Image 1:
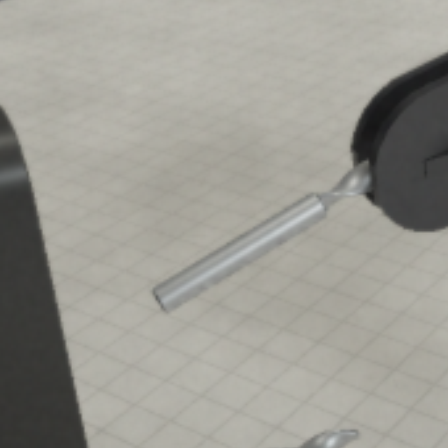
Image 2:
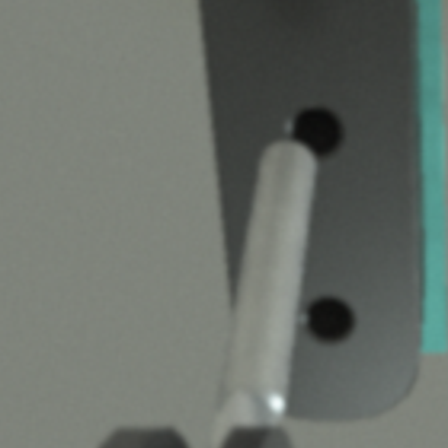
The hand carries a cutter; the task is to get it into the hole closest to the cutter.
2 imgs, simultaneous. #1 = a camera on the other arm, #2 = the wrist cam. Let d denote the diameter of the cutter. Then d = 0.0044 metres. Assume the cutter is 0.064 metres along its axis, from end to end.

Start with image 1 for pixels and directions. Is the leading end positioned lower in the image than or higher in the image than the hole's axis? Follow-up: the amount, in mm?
Lower, 0.9 mm
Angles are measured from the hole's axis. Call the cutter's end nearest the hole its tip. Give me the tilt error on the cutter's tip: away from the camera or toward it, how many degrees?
Away from the camera, 11°
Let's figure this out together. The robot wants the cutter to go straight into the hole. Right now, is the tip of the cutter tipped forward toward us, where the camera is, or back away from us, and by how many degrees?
Back away from us, 11 degrees.
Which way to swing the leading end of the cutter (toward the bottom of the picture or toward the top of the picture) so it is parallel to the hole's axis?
Up
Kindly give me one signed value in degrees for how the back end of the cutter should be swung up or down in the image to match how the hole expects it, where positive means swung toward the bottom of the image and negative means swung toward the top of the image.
+16°
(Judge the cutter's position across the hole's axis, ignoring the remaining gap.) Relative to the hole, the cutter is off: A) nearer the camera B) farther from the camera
B
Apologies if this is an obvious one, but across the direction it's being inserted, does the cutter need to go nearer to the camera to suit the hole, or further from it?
nearer
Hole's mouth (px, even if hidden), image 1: (53,323)
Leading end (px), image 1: (157,302)
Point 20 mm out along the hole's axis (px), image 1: (185,288)
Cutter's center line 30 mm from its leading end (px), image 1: (328,199)
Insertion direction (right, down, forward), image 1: [-0.90, 0.28, -0.32]
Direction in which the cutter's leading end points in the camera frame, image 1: [-0.84, 0.53, -0.10]
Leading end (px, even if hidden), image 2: (288,161)
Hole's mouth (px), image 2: (315,132)
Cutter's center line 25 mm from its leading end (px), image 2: (255,372)
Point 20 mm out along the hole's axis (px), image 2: (288,192)
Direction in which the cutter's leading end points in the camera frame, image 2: [-0.01, -0.72, 0.70]
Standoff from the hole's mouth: 15.6 mm
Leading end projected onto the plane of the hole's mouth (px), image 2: (309,118)
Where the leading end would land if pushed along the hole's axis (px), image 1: (54,329)
